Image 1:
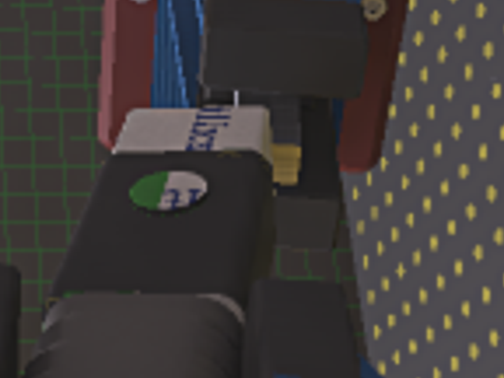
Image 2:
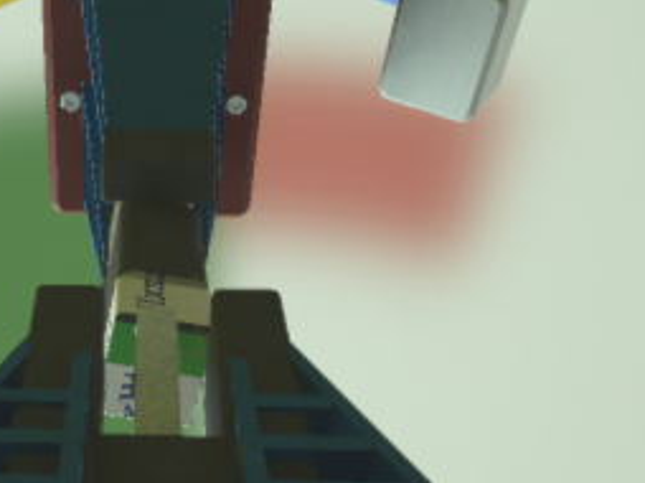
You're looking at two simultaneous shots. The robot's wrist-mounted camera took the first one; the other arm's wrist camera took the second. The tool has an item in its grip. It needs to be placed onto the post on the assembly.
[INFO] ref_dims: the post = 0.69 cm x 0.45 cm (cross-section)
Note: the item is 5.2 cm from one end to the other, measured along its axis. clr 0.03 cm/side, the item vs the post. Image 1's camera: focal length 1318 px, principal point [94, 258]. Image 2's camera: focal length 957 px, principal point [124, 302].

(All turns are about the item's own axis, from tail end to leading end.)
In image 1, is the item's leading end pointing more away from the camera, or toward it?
away
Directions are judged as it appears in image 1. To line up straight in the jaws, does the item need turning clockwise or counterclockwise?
clockwise
